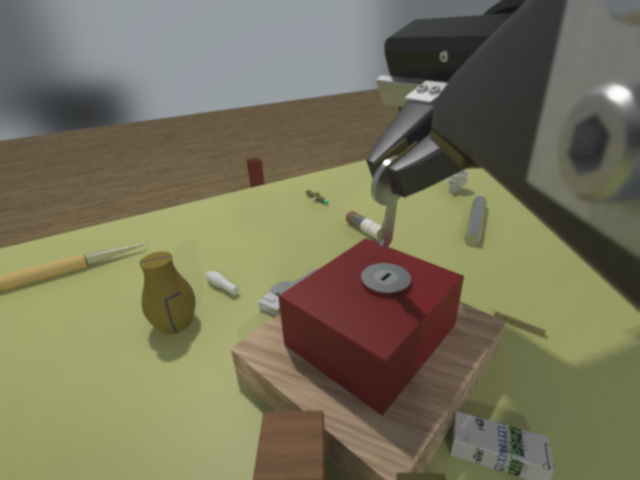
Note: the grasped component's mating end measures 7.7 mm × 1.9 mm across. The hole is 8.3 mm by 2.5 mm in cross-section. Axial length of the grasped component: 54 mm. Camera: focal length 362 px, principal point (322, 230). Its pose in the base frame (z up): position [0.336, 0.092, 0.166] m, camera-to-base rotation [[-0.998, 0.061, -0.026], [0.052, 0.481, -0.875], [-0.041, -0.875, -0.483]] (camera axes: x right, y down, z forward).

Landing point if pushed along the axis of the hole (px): (383, 278)
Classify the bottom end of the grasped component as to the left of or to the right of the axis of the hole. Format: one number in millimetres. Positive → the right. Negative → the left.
-1
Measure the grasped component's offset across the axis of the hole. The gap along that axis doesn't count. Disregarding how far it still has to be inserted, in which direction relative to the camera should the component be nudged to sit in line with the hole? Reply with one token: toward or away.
away
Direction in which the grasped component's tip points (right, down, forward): [0.03, 0.75, 0.66]
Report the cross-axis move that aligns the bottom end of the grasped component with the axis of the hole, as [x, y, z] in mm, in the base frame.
[-1.6, -1.5, 0.0]
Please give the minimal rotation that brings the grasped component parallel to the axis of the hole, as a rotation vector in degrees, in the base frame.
[12, 0, 0]
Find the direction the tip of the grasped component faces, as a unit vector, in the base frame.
[0.00, -0.21, -0.98]
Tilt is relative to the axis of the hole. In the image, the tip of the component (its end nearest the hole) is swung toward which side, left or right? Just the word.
left
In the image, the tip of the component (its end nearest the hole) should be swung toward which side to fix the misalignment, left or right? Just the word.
right
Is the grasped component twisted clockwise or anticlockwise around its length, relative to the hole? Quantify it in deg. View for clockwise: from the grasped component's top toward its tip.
Unclear from this view: probably between 39 degrees clockwise and 10 degrees clockwise. I'd look again from closer, or from another side.
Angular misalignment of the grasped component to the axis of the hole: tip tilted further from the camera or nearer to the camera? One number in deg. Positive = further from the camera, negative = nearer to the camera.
12
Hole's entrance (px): (385, 276)
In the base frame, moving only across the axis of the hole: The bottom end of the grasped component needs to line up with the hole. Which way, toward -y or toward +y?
-y
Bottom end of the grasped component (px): (385, 246)
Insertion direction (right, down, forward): [0.04, 0.87, 0.48]
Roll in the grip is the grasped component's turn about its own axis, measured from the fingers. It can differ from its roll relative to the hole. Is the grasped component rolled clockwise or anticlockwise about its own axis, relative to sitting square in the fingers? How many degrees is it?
Can't tell exactly from this view: somewhere between 5 degrees clockwise and 24 degrees anticlockwise. I'd look again from closer, or from another side.
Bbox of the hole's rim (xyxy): [379, 272, 391, 281]
